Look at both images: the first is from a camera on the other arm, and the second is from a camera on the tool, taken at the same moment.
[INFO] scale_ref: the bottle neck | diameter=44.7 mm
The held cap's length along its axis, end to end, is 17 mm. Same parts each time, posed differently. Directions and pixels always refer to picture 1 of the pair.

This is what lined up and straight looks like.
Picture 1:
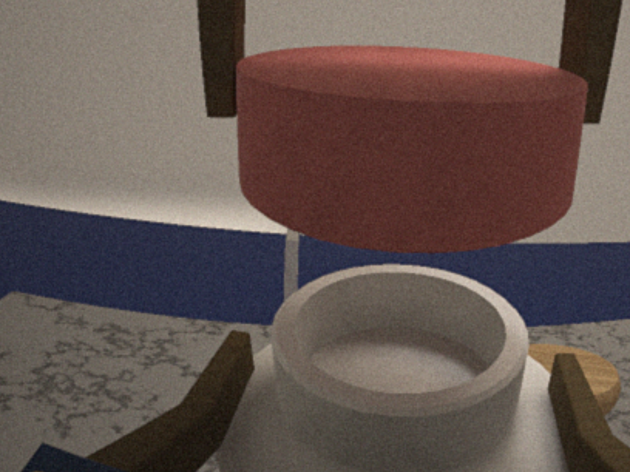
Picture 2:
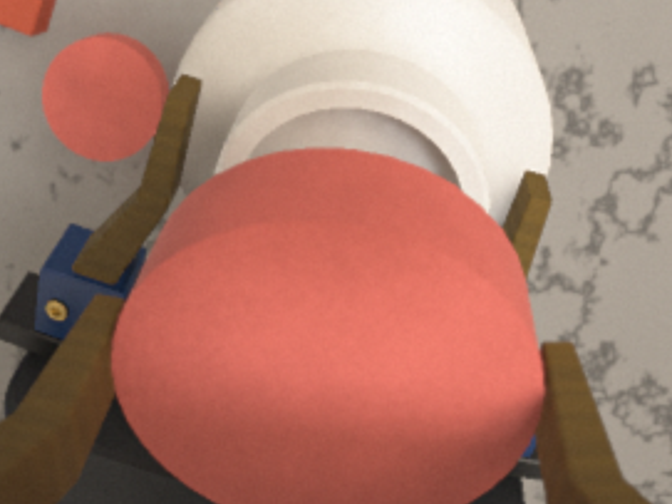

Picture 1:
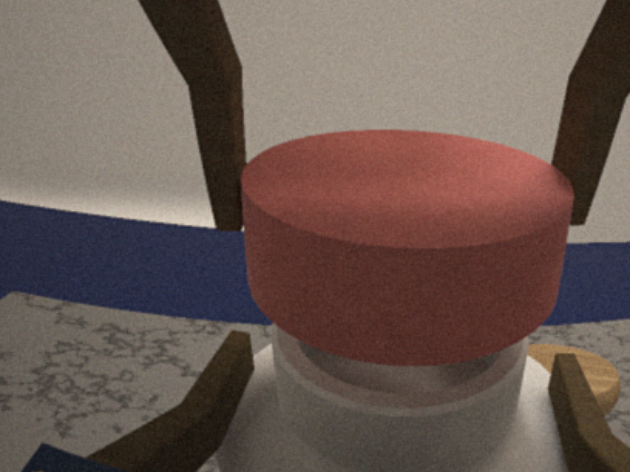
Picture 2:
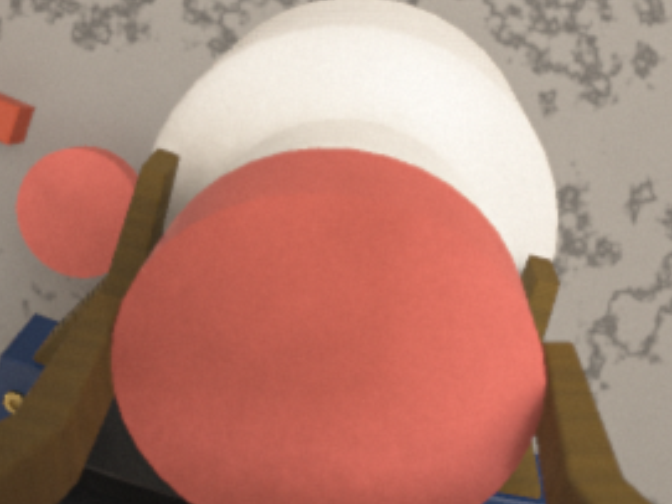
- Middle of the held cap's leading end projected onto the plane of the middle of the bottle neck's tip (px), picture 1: (401, 322)

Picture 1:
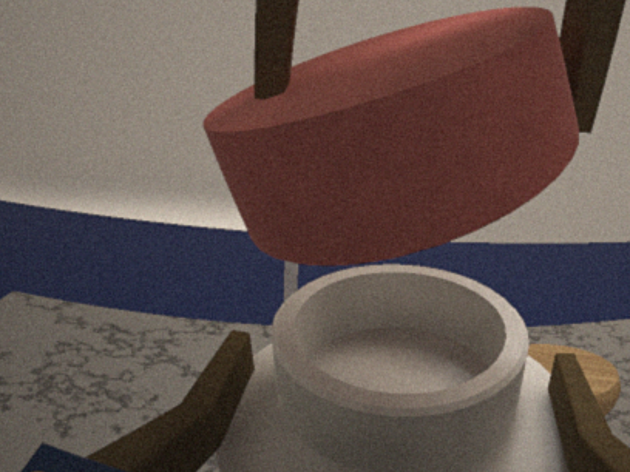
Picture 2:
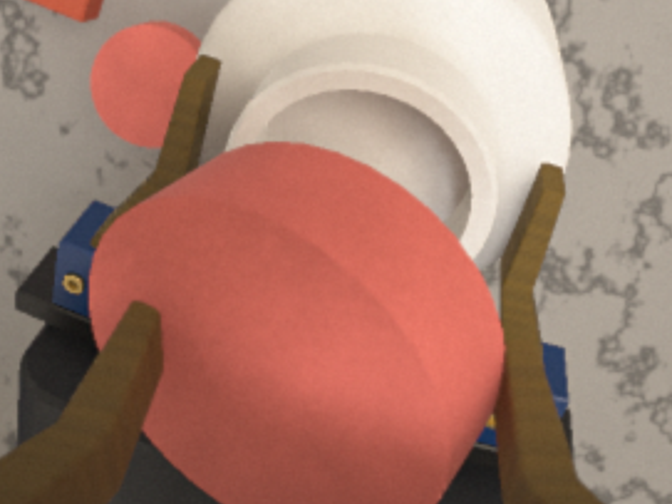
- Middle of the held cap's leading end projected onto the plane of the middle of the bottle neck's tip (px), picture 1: (402, 331)

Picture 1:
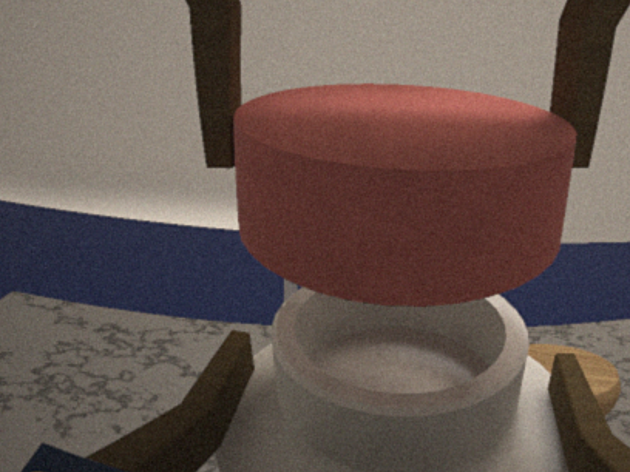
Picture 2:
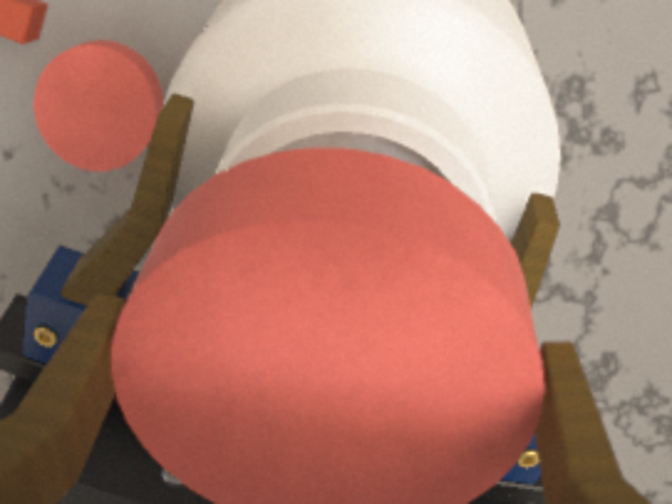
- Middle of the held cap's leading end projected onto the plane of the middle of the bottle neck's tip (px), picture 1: (396, 322)

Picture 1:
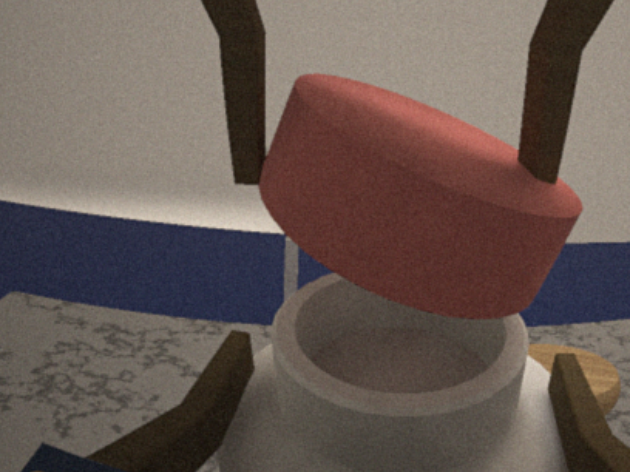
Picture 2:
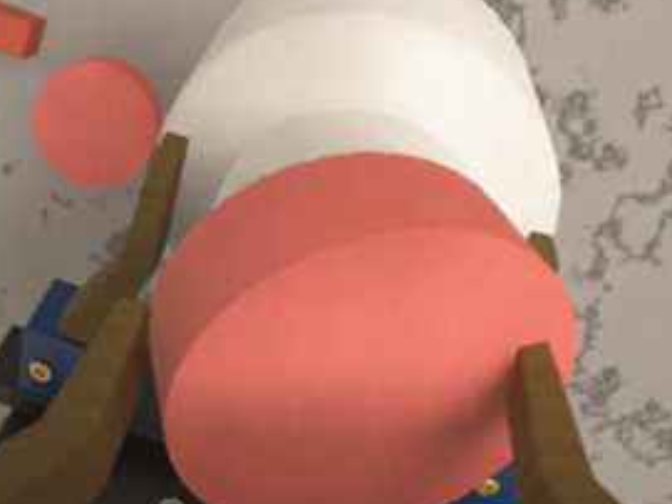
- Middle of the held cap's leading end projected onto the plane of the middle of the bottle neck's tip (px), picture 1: (398, 305)
